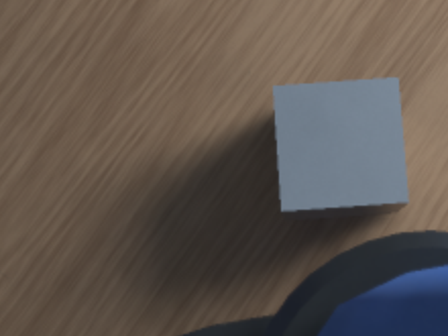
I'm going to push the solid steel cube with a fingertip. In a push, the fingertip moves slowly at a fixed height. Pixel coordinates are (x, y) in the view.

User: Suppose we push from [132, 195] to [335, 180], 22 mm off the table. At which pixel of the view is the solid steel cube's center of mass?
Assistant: [338, 152]

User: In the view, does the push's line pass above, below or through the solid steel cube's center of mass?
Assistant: Below it

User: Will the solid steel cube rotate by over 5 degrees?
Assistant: Yes.
